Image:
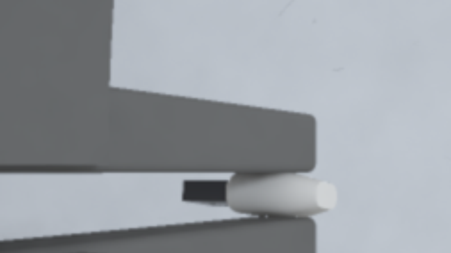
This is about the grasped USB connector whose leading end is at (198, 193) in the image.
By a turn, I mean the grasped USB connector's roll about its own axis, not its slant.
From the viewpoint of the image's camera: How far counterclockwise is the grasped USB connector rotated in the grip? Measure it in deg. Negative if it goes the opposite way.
-8
